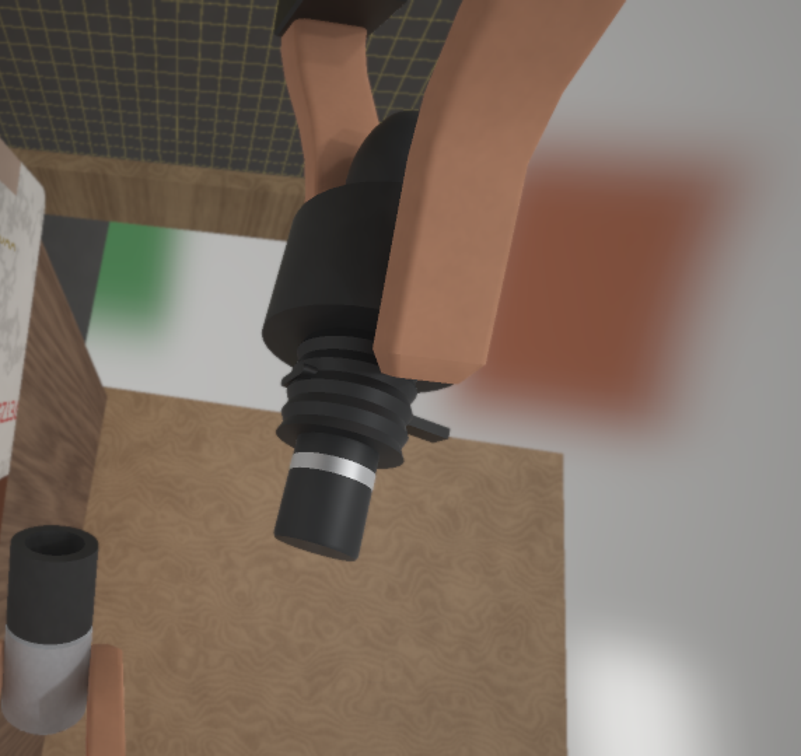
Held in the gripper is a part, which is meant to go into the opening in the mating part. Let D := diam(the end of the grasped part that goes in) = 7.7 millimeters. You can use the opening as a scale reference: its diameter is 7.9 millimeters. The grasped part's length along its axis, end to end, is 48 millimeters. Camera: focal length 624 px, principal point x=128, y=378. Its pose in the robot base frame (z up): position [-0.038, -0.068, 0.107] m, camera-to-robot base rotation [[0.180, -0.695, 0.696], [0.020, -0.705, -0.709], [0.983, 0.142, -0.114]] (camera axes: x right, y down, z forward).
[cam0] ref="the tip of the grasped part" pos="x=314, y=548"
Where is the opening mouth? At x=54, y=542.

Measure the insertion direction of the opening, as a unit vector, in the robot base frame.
[-0.59, -0.80, 0.04]
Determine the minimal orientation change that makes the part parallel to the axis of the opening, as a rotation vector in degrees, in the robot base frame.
[-8, 7, 27]
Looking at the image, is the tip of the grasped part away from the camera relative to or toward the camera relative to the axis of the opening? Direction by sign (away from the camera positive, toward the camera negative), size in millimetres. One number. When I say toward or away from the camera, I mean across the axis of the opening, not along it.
-21
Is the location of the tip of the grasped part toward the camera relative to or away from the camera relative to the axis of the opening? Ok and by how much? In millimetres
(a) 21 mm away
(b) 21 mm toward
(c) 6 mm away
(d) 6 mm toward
b
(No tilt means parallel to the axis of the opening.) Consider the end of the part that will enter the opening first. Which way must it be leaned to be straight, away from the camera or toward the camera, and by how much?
Away from the camera, 27°
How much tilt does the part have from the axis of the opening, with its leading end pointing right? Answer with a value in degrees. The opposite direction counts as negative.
-12
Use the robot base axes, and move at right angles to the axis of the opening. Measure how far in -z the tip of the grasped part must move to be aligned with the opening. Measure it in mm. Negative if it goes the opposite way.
+29
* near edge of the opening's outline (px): x=48, y=555
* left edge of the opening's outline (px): x=25, y=538
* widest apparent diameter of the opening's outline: 60 px
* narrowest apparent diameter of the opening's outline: 25 px
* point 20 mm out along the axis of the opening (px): x=64, y=392
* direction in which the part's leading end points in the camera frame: [-0.31, 0.91, -0.29]
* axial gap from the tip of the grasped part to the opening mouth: 12 mm
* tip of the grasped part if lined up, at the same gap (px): x=60, y=456
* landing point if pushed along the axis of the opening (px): x=298, y=664
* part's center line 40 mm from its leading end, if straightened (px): x=375, y=89
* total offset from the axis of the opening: 35 mm
